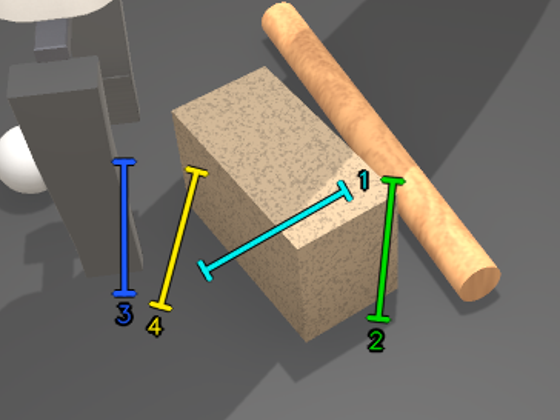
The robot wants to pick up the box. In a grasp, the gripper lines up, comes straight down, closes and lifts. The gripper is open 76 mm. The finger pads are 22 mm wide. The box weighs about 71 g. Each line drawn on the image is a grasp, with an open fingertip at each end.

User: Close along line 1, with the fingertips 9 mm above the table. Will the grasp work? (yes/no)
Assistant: yes
